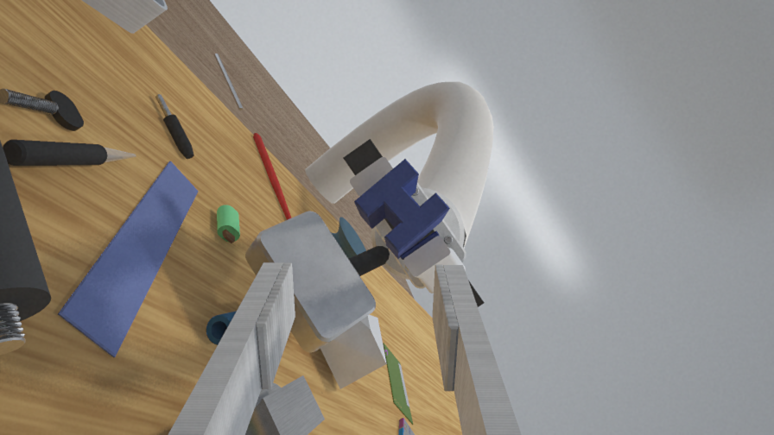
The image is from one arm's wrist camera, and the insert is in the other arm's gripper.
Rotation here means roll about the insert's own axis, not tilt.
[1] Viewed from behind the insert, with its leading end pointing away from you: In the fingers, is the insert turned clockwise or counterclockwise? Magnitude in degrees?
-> Clockwise, 7°
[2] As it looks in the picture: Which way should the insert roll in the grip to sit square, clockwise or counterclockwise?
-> Clockwise
